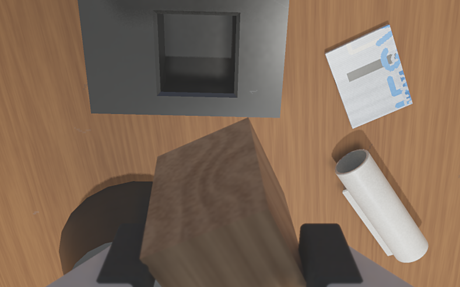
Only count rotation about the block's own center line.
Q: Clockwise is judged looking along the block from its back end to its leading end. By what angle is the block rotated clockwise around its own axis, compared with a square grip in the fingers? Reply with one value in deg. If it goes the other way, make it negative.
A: -24
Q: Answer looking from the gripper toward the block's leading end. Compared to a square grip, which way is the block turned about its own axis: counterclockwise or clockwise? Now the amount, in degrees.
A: counterclockwise, 24°
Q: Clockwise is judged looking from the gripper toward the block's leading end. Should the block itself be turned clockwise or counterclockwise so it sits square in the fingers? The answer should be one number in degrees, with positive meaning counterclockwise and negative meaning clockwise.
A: -24
